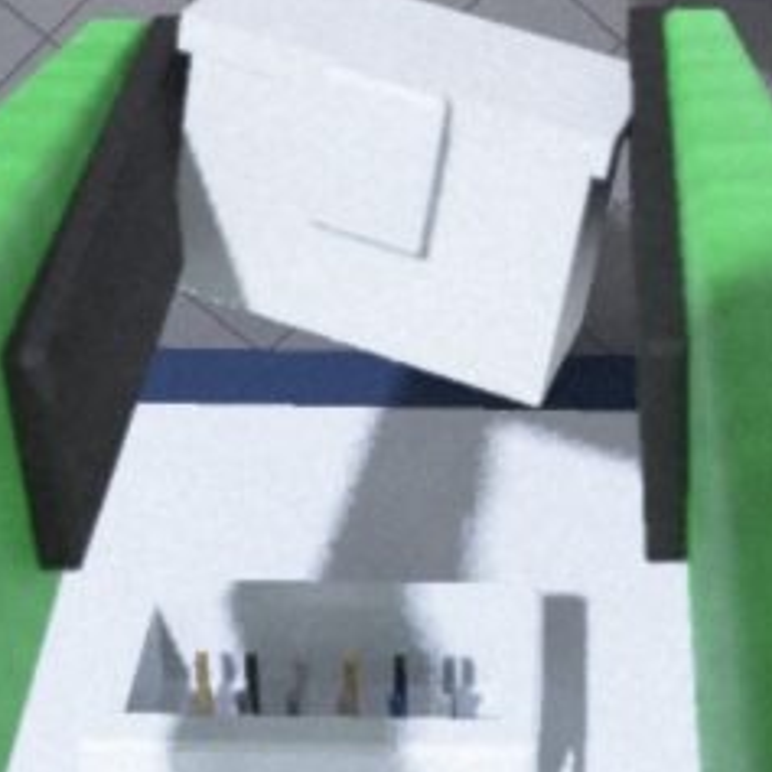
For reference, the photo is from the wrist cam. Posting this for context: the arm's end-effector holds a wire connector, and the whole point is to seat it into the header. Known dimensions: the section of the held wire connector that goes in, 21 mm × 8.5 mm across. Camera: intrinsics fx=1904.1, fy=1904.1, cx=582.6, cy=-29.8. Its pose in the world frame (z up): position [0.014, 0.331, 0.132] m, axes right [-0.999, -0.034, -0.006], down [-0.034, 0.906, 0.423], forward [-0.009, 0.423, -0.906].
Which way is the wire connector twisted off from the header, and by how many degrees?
Clockwise, 15°
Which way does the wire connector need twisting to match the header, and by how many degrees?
Counterclockwise, 15°
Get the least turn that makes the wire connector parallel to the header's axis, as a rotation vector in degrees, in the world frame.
[-2, 0, 10]
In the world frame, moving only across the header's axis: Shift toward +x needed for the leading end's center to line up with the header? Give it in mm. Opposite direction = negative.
4.0
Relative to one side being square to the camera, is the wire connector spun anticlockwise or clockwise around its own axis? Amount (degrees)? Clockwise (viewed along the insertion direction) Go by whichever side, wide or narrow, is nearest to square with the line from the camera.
clockwise, 15 degrees
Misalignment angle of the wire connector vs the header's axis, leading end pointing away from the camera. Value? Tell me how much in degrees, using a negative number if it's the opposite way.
0
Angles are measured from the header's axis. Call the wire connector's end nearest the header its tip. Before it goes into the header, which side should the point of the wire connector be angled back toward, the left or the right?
It should be angled back toward the right.
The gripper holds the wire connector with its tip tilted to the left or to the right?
The tip is tilted to the left.
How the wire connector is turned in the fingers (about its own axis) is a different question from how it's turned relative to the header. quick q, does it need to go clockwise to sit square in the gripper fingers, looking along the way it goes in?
no
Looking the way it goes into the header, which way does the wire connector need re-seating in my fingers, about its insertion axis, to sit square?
Counterclockwise
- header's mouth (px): (320, 657)
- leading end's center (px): (376, 307)
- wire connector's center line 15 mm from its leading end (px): (420, 62)
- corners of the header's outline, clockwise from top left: (155, 600), (504, 606), (498, 719), (122, 713)
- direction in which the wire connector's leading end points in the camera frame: [-0.19, 0.90, 0.39]
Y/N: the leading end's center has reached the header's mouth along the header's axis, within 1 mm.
no
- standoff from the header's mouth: 24.7 mm
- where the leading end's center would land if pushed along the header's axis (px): (388, 651)
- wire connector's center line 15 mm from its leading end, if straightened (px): (367, 61)
